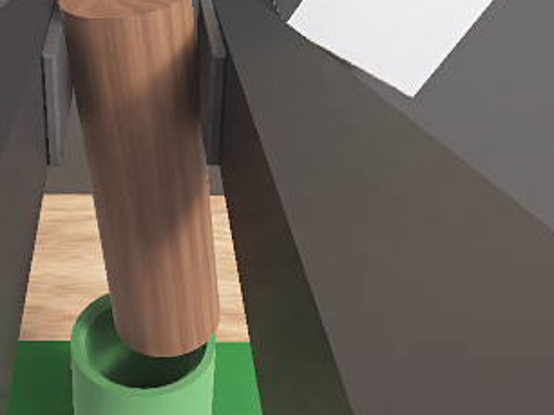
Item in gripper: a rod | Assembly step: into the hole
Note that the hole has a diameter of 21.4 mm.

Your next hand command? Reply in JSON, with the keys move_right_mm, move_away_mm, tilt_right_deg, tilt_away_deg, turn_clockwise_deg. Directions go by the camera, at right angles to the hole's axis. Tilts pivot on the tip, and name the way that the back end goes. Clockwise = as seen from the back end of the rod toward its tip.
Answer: {"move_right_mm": -4.4, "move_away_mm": -4.1, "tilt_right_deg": 7, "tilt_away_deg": 1, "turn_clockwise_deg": 0}
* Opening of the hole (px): [143, 336]
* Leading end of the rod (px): [167, 315]
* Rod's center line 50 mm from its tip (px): [135, 78]
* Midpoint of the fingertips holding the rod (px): [133, 45]
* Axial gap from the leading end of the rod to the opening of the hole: 1 mm
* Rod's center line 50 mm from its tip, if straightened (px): [173, 75]
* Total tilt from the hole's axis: 6.9°
